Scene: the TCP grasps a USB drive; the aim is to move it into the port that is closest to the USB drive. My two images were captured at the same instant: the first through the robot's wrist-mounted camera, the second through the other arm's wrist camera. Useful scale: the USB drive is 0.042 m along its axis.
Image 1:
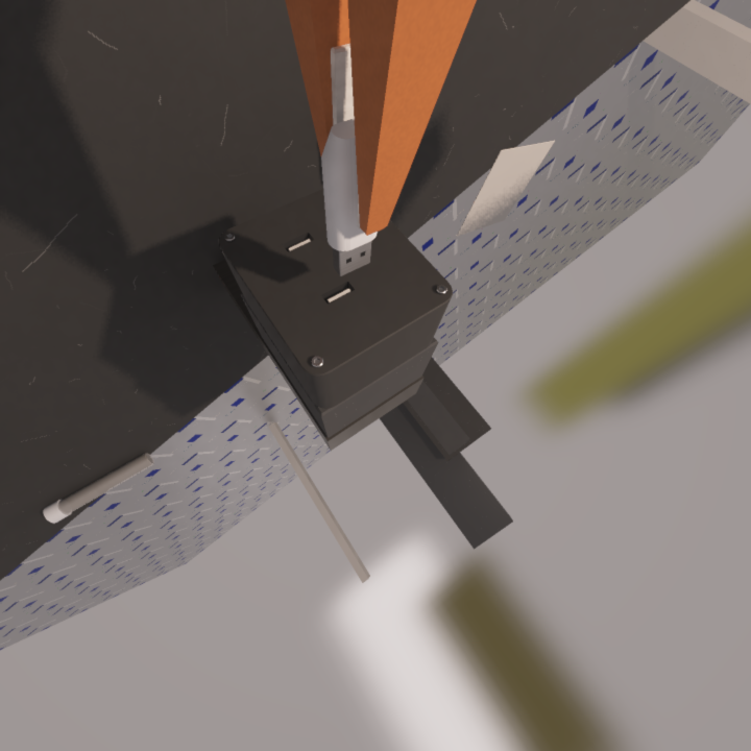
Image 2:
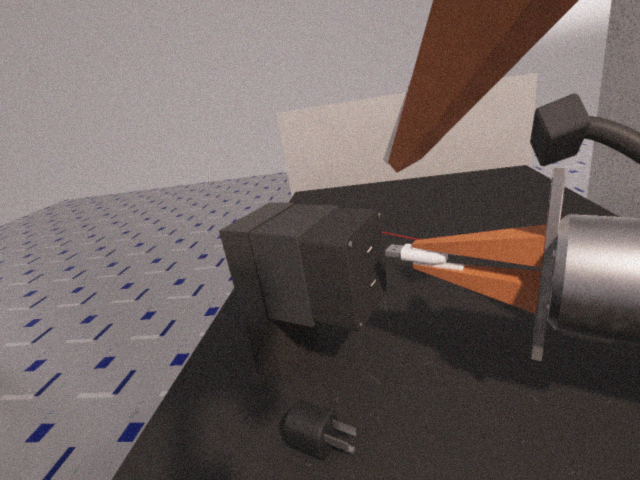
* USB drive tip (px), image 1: (352, 265)
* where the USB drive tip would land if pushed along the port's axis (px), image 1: (352, 294)
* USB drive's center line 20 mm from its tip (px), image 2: (414, 253)
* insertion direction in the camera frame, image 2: [-0.87, -0.06, 0.49]

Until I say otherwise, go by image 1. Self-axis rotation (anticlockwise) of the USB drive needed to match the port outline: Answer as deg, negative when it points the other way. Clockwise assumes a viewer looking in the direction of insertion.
1

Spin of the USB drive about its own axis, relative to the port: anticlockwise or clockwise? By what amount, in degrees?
1° clockwise

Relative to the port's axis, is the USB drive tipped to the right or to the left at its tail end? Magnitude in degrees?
1° right

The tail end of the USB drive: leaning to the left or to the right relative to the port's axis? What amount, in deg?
1° right
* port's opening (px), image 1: (338, 292)
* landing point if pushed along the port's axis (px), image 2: (368, 248)
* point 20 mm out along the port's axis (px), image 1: (335, 254)
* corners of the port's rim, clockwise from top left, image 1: (320, 295), (348, 281), (355, 289), (327, 304)

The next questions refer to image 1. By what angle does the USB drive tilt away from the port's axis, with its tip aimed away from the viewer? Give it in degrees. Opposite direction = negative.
-2
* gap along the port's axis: 0.0159 m
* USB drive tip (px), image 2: (388, 250)
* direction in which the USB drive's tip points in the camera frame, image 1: [-0.06, 0.42, 0.91]
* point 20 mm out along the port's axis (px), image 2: (395, 252)
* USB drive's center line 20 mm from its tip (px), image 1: (352, 214)

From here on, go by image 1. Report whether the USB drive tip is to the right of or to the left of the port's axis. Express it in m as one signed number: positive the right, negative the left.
0.0053

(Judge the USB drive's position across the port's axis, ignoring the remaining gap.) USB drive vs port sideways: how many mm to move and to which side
5.3 mm, left
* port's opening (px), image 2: (370, 250)

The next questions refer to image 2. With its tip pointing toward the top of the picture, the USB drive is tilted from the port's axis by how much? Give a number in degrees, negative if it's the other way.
2

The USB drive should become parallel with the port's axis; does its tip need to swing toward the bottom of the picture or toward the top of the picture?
down
